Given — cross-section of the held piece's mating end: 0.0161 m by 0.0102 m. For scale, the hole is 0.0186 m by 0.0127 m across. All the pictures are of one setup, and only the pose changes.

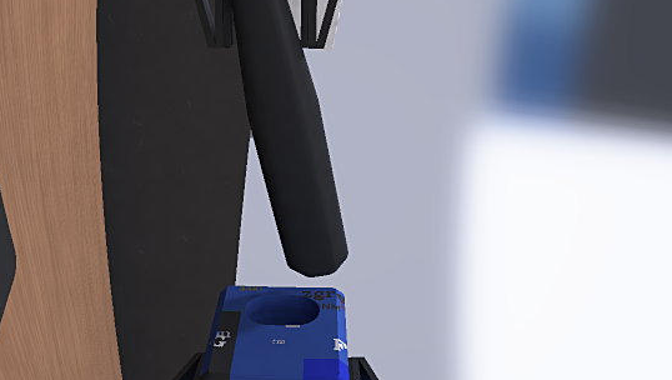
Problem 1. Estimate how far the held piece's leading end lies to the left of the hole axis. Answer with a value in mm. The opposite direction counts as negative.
-9.6

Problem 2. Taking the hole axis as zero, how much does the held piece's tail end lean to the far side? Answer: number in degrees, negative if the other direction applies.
-6

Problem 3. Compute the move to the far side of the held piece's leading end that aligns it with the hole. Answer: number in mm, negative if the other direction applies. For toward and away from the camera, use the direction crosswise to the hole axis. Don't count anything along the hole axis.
-11.3

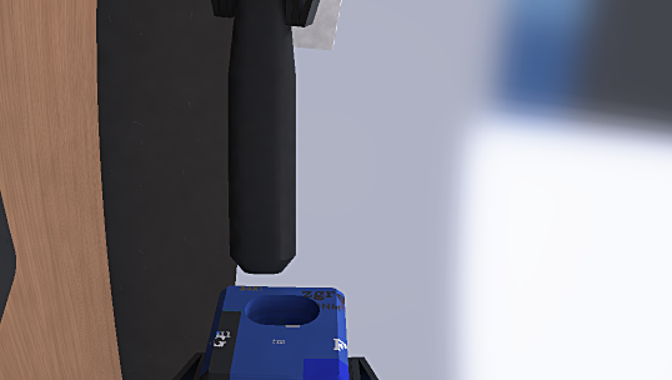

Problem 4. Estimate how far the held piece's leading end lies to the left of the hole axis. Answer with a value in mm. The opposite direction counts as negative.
+4.4

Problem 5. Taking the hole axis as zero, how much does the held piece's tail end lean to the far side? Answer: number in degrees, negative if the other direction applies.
+17

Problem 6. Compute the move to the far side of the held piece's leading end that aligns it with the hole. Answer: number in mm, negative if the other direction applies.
-3.3

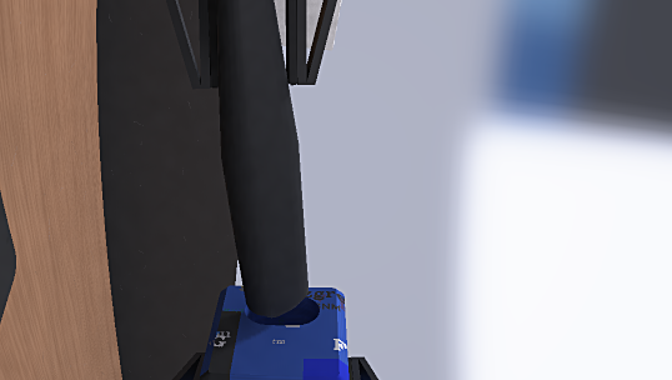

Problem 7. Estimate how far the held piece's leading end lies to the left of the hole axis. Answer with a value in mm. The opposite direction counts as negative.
+0.8

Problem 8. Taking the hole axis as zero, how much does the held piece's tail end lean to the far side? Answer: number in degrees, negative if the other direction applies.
-13

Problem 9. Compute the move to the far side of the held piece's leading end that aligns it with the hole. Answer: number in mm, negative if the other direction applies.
-0.4
